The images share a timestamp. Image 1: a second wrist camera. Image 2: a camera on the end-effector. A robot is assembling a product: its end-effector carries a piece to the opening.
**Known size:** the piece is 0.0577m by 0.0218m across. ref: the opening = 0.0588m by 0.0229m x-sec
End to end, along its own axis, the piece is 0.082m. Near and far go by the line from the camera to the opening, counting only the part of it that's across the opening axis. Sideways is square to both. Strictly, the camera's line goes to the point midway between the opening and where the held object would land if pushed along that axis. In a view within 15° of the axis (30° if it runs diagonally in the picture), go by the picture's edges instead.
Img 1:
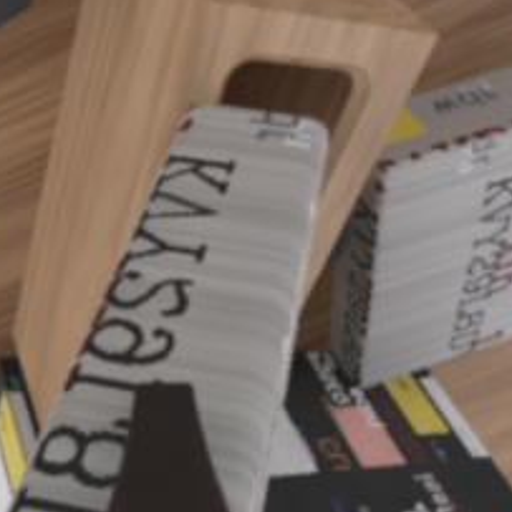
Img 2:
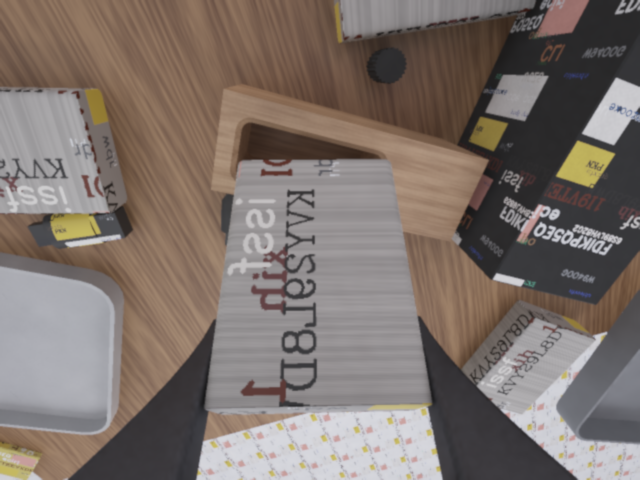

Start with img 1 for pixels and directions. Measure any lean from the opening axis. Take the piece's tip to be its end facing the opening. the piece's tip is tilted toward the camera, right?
no

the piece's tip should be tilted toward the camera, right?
yes

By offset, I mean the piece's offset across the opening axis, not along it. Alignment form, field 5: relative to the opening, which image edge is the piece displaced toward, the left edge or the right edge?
Left edge

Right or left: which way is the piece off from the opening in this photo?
It's off to the left.

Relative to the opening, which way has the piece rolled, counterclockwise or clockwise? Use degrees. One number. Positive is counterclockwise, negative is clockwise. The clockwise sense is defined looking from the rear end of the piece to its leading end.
15

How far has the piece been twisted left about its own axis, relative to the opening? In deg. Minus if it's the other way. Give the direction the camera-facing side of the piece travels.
15

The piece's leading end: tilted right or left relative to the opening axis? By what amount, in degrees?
right, 27°

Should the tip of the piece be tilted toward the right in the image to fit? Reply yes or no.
no

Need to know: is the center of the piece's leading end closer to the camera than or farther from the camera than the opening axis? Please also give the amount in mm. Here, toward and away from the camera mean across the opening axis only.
0 mm
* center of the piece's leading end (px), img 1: (241, 264)
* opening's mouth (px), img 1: (242, 227)
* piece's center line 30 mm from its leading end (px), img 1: (204, 391)
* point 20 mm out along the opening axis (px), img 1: (289, 304)
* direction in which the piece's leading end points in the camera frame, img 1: [0.23, -0.68, 0.69]
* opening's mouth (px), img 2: (309, 167)
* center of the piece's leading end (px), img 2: (315, 178)
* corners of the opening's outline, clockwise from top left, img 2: (242, 120), (385, 157), (368, 207), (233, 177)
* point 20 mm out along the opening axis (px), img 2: (312, 181)
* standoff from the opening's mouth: 7 mm
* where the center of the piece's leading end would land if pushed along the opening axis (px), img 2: (314, 174)
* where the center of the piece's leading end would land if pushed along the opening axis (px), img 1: (226, 238)
